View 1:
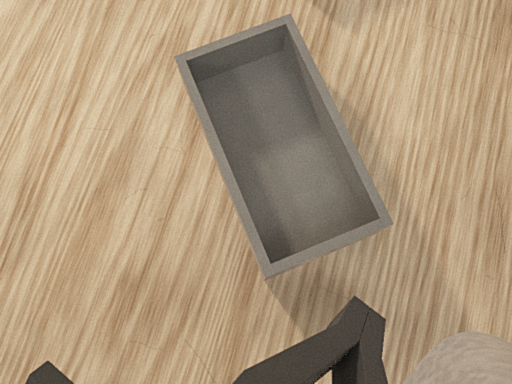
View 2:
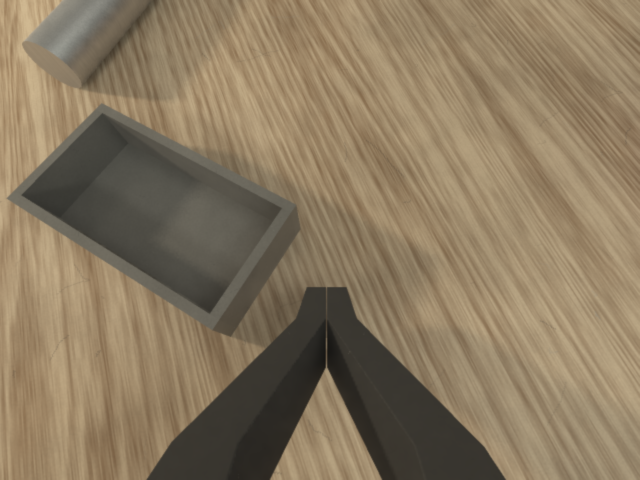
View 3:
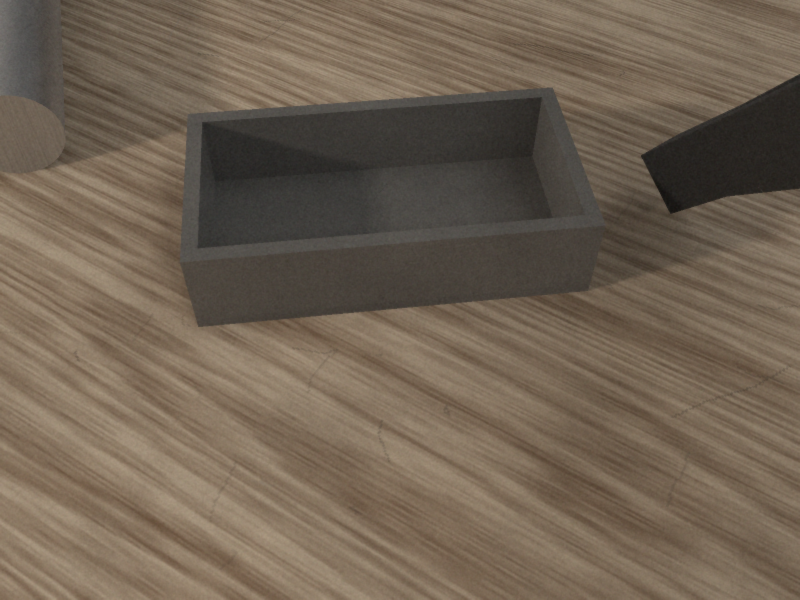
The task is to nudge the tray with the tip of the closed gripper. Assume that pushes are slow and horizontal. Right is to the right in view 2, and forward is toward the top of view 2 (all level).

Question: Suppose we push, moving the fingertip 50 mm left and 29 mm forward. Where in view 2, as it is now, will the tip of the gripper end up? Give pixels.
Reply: (203, 237)

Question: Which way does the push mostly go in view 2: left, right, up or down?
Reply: left

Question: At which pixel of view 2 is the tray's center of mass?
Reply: (166, 218)

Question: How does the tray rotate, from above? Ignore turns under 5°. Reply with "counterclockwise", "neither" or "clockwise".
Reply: neither
